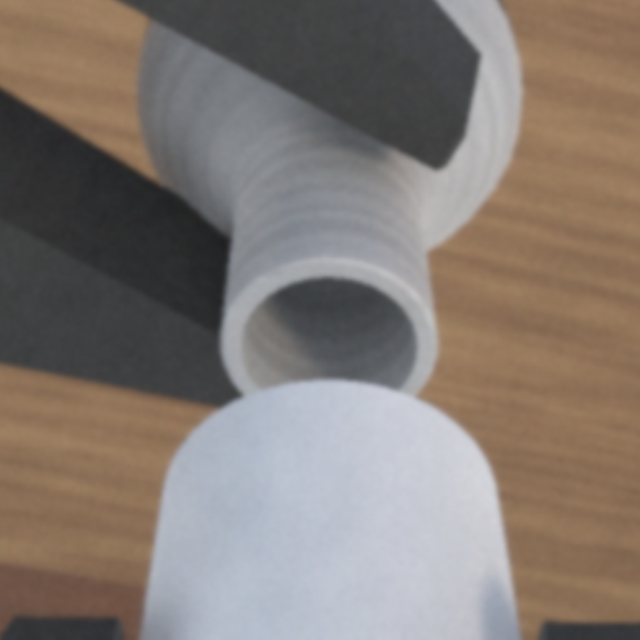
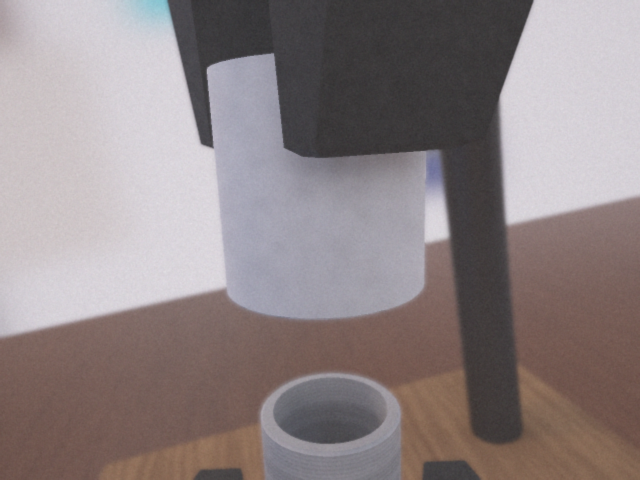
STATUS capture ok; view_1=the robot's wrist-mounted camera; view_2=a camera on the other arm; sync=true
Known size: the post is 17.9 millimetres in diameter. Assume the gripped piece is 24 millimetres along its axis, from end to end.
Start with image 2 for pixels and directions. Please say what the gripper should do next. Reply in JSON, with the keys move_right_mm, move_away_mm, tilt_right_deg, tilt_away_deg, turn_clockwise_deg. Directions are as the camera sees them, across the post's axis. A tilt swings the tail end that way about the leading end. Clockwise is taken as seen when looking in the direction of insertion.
{"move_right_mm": 0.0, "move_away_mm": 0.0, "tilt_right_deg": 0, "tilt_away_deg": 0, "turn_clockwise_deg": 0}
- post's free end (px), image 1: (328, 348)
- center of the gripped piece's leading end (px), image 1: (329, 507)
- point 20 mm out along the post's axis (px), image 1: (329, 544)
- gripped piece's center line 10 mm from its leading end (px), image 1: (329, 631)
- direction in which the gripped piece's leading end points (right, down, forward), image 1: [0.02, -0.42, 0.91]
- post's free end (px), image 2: (330, 406)
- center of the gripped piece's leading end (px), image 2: (325, 282)
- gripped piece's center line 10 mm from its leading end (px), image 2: (322, 200)
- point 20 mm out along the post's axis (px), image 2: (324, 256)
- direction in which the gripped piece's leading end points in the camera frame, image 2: [0.04, 0.97, 0.23]
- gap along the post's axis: 16.8 mm
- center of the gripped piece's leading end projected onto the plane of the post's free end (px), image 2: (330, 406)
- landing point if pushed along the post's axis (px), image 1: (328, 348)
